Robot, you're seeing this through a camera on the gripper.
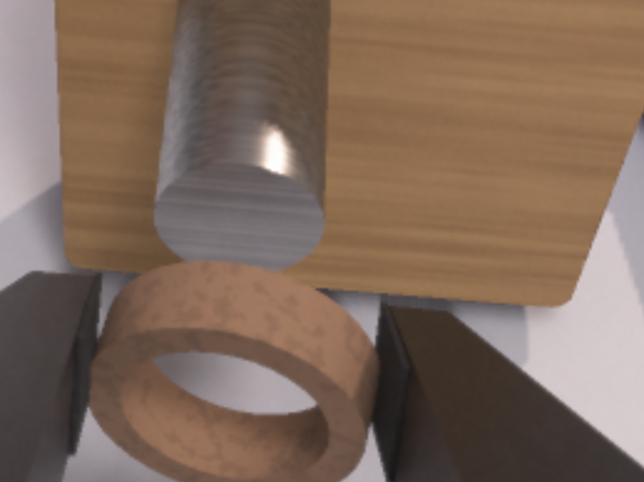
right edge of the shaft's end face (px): (323, 228)
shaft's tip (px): (239, 222)
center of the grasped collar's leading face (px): (242, 352)
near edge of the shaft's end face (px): (242, 164)
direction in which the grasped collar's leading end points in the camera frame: [0.20, -0.78, 0.59]
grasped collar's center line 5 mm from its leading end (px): (232, 388)
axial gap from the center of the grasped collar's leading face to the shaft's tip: 20 mm
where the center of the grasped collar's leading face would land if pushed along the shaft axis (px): (251, 217)
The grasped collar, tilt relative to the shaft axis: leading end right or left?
right
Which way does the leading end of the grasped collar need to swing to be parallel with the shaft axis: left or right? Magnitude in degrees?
left, 9°
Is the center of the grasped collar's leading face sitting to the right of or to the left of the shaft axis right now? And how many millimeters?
right, 1 mm
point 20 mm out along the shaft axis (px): (229, 359)
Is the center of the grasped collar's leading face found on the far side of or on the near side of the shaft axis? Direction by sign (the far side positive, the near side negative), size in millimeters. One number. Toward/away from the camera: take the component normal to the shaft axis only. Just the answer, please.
-1
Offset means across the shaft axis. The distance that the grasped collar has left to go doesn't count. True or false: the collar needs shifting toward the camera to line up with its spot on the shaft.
False
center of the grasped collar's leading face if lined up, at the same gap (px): (229, 356)
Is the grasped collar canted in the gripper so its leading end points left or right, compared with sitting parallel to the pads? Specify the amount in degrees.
right, 9°
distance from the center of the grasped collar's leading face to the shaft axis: 2 mm
